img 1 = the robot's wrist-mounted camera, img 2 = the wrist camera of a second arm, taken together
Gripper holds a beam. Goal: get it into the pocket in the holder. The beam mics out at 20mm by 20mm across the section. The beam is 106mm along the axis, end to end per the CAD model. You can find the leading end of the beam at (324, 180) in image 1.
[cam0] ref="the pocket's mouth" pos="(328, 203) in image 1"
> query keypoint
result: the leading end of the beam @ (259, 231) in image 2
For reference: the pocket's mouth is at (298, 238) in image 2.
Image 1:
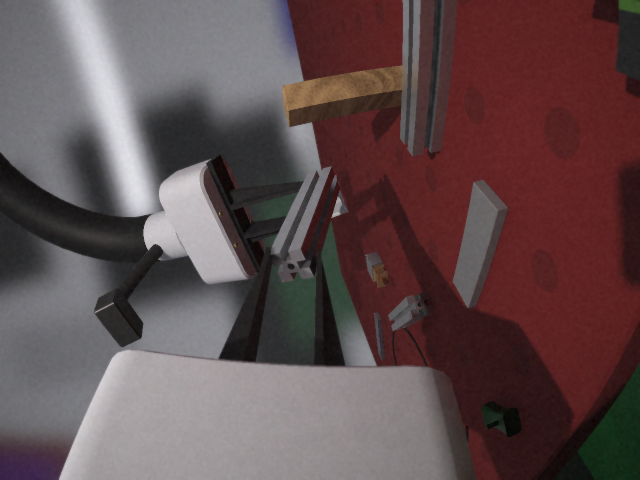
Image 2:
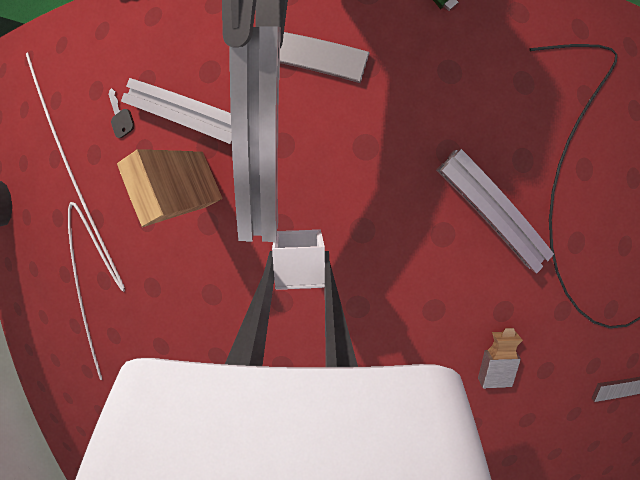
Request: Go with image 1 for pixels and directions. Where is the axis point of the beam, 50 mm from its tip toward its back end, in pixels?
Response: (311, 213)

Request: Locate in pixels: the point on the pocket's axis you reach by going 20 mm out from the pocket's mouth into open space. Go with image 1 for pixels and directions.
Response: (328, 213)

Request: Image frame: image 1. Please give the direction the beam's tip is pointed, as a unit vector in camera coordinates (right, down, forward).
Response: [0.18, -0.58, 0.79]

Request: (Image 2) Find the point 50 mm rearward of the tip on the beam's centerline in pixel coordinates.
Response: (256, 143)

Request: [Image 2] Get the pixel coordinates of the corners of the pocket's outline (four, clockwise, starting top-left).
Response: (278, 232), (316, 231), (319, 245), (277, 247)

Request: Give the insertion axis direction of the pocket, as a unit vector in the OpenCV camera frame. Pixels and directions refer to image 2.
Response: [0.01, 0.93, 0.37]

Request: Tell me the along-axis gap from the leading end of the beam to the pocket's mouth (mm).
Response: 3.3 mm

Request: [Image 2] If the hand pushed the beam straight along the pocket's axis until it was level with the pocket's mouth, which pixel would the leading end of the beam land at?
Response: (259, 236)

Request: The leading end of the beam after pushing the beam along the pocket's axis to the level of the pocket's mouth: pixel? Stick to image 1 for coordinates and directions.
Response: (324, 178)

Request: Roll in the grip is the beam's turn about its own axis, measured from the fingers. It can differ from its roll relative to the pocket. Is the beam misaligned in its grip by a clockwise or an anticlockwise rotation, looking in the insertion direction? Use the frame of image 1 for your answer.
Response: Anticlockwise

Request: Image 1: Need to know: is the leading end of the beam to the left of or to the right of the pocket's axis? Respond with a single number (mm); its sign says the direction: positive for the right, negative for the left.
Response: -2.3

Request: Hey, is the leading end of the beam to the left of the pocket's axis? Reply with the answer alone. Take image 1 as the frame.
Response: Yes

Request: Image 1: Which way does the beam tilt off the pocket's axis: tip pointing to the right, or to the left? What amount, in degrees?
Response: Right, 10.7°

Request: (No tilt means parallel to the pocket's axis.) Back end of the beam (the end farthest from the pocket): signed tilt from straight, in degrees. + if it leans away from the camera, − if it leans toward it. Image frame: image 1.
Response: 7.0°

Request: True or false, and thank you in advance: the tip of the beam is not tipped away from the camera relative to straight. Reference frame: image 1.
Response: True

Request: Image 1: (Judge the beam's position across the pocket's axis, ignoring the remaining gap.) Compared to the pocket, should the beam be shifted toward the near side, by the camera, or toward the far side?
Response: Toward the far side, 21.7 mm.

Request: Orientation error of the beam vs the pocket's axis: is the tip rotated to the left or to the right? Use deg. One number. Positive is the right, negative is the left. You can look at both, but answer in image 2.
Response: -2.2

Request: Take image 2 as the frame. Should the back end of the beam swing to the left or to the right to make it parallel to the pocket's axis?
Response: Left

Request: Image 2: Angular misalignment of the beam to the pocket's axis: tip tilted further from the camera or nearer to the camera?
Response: Further
